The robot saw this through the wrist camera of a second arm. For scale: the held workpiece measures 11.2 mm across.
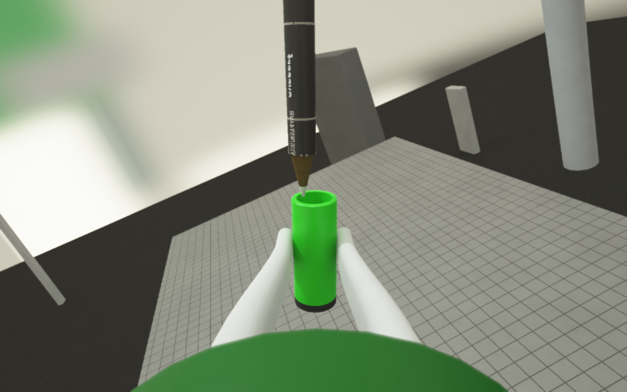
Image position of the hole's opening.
x=314, y=197
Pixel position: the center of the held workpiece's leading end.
x=303, y=196
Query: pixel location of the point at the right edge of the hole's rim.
x=332, y=197
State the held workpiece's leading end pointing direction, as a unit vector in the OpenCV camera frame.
[0.01, 0.94, 0.33]
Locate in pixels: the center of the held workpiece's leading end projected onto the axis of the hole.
x=314, y=197
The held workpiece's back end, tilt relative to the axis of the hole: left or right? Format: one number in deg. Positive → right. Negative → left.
0
